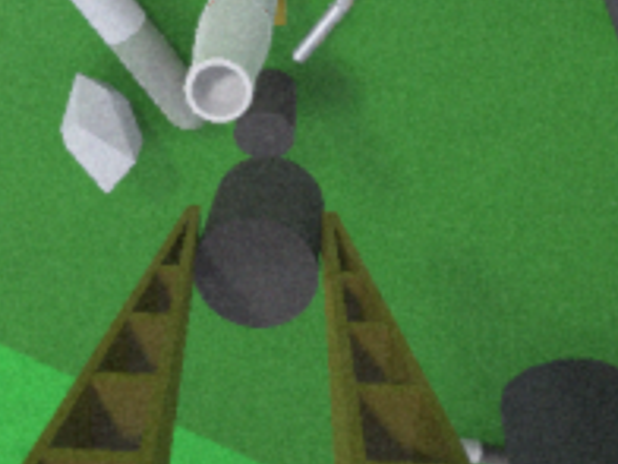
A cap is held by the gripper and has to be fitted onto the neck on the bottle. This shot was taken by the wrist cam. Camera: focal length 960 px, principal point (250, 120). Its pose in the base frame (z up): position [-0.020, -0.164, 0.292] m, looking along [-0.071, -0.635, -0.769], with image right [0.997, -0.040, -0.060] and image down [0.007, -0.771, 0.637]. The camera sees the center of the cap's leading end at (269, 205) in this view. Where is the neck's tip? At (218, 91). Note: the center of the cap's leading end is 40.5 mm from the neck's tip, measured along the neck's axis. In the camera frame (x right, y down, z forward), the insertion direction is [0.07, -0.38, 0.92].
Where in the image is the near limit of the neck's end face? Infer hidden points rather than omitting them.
(224, 59)

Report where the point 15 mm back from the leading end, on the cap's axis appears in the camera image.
(262, 241)

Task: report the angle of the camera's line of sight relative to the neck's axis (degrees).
22°

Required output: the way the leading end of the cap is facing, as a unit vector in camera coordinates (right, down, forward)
[0.11, -0.37, 0.92]

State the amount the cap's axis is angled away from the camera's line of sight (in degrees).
28°

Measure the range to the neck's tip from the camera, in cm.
23.1 cm

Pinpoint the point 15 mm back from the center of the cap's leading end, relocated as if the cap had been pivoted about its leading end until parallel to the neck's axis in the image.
(265, 242)

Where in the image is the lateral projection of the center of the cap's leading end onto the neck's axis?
(198, 162)

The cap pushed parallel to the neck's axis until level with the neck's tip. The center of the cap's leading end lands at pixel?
(277, 127)

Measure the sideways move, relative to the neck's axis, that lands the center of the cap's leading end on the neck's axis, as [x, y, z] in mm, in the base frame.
[-14.2, 9.0, -2.8]

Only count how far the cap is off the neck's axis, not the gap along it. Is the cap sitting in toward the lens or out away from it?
out

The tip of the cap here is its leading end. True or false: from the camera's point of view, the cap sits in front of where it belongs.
False

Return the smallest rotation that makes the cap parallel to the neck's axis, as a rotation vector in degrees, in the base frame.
[1, 2, -1]

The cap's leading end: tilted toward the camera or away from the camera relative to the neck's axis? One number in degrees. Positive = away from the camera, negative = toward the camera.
0

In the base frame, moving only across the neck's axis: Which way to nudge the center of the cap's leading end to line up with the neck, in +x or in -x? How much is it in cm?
-x, 1.42 cm

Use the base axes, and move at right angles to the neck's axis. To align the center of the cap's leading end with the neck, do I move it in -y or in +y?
+y
